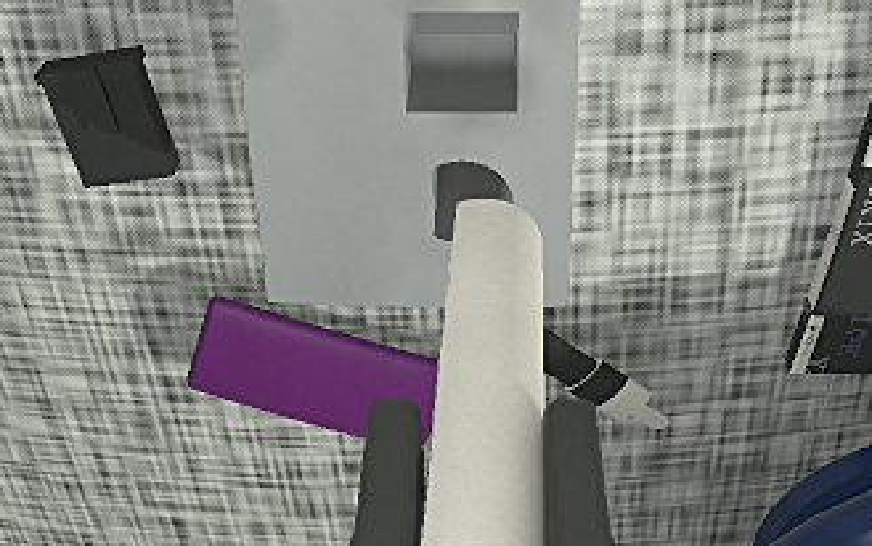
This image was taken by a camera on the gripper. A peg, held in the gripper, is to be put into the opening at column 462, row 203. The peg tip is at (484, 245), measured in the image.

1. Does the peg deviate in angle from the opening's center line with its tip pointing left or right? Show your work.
Tip at (484, 245)
30 mm back along its center line: (474, 410)
If it were straight, that would be at (485, 413)
The difference has a component of 10.9 px left
At about 9.69 px/mm, that's 10.9 / 9.69 = 1.1 mm
Its tail end leans asin(1.1 / 30) = 2° that way, so its tip points right
=> Right
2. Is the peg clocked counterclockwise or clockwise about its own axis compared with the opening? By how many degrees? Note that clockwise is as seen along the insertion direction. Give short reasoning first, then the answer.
Across its tip, its midline runs from (440, 240) to (529, 249)
Matched to the opening, that would run from (440, 244) to (529, 245)
So it's rolled about 6° clockwise
=> 6° clockwise
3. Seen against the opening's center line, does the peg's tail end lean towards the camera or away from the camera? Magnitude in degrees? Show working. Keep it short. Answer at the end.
Tip at (484, 245)
30 mm back along its center line: (474, 410)
If it were straight, that would be at (485, 413)
The difference has a component of 2.6 px towards the camera
At about 6.55 px/mm, that's 2.6 / 6.55 = 0.4 mm
Its tail end leans asin(0.4 / 30) = 1° that way, so its tip points away from the camera
=> 1° towards
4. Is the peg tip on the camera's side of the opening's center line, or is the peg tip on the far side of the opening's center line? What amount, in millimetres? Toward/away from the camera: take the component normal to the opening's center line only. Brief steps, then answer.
Tip at (484, 245), opening at (462, 203)
Gap along the axis ≈ 21.5 mm
Pushed straight in, it lands at (484, 155)
Its miss has a component of 48.2 px towards the camera
Scale that way ≈ 5.73 px/mm
Offset = 48.2 / 5.73 = 8.4 mm
=> 8.4 mm to the camera's side
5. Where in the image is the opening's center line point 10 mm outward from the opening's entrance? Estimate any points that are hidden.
(461, 243)
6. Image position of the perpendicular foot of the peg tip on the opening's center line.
(459, 295)
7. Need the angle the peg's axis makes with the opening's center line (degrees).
2
